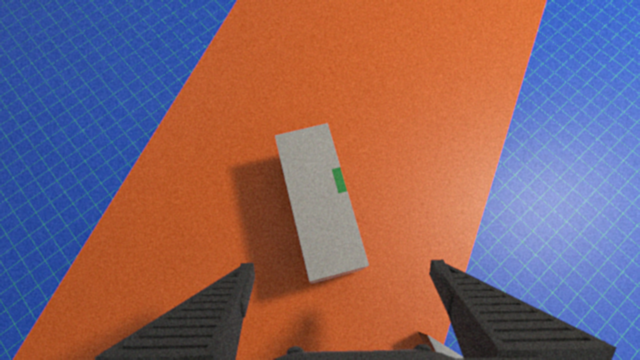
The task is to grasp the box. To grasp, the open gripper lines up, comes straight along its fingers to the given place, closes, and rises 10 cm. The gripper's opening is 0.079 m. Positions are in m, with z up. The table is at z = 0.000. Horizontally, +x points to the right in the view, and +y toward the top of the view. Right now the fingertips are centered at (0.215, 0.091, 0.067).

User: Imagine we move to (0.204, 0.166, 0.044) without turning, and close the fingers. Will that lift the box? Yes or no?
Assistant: No
